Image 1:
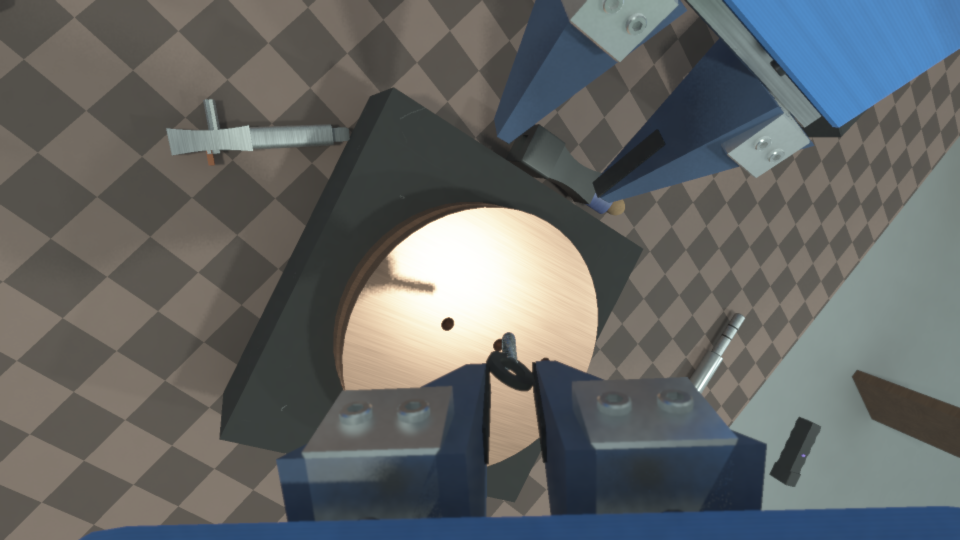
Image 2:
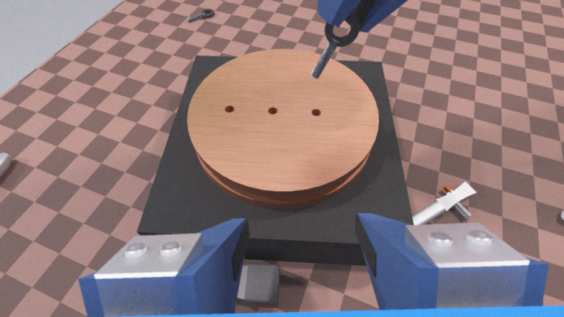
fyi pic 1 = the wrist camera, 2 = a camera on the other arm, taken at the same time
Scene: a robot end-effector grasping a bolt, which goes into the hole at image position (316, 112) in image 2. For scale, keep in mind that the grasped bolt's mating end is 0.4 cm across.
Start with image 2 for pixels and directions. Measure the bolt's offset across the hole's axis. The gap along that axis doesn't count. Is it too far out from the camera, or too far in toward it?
Too far in toward the camera, 8.2 mm.

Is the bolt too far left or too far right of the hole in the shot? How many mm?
Left, 2.9 mm

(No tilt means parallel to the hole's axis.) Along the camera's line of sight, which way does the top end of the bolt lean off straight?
Away from the camera

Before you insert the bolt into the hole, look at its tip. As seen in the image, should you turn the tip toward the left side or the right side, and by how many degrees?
The right side, 22.4 degrees
